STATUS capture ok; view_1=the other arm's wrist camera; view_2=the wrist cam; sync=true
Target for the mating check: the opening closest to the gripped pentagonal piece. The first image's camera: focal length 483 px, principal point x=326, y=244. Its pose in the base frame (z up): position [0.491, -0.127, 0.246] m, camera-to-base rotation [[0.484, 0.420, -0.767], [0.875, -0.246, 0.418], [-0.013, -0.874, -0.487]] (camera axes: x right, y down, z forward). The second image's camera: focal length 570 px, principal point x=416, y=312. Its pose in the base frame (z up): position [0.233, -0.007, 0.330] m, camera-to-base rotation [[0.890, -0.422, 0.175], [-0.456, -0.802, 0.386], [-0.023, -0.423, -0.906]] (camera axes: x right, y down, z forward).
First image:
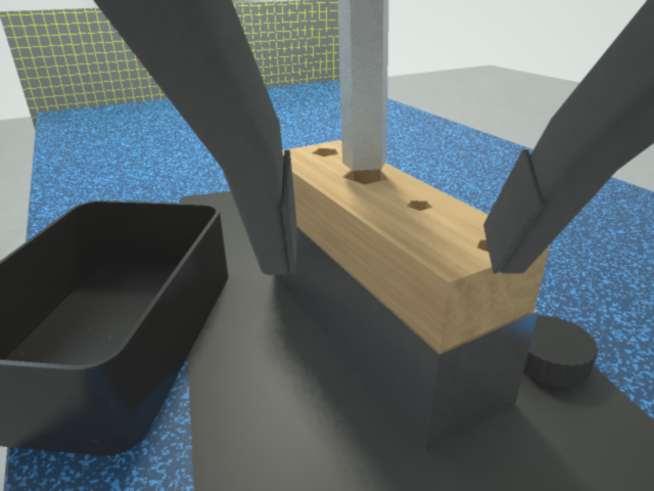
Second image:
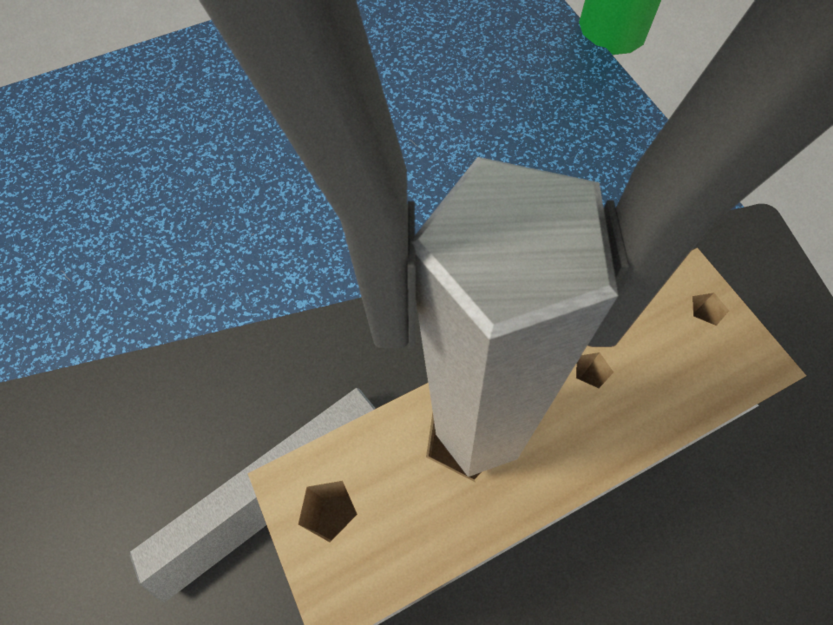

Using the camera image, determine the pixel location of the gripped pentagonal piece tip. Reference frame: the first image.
x=365, y=165
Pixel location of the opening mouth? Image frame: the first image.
x=366, y=175
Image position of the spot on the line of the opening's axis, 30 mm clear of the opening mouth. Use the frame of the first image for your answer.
x=367, y=125
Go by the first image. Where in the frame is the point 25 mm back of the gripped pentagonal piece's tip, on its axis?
x=365, y=122
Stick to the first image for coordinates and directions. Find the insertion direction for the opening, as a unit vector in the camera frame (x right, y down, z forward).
[0.01, 0.87, 0.49]
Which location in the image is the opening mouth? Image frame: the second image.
x=466, y=436
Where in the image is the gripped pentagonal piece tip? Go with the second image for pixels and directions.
x=479, y=434
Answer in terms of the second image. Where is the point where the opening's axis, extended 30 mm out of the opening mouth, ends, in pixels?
x=472, y=412
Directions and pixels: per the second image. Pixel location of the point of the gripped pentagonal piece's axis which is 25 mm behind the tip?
x=483, y=416
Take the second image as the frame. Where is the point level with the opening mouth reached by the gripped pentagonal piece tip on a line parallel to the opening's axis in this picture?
x=477, y=439
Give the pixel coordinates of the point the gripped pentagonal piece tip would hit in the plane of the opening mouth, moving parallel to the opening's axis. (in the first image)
x=364, y=177
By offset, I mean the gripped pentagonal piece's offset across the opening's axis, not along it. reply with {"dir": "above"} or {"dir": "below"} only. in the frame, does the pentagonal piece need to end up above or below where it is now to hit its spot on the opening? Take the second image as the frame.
{"dir": "above"}
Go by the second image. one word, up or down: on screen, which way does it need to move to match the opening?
up
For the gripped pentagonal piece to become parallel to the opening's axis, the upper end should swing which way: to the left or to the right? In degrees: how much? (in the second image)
2.3 degrees right
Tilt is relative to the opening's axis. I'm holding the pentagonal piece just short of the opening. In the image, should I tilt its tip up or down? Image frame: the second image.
Down
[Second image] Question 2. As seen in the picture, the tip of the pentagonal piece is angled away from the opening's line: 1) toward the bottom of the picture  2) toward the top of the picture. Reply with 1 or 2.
2
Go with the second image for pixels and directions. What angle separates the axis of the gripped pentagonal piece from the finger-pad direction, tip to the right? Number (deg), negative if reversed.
3.8
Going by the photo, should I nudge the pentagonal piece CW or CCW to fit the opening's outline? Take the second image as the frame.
Nudge it 26.7° CCW.
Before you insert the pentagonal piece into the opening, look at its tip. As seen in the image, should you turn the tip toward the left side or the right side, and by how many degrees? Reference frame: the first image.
The left side, 1.8 degrees
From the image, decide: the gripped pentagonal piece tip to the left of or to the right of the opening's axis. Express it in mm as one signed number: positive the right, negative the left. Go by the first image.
-0.7
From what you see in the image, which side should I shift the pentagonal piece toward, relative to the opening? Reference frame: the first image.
The right
